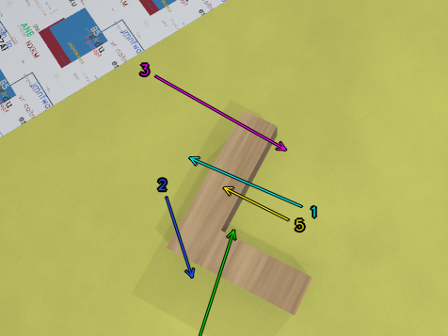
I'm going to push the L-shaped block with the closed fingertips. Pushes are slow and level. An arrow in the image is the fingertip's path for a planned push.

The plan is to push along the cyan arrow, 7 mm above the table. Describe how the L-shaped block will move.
It slides, and turns counterclockwise by about 35° (seen from above).

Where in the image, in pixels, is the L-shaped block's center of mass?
(237, 219)

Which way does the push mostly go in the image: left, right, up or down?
left

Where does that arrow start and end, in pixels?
From (301, 206) to (190, 158)
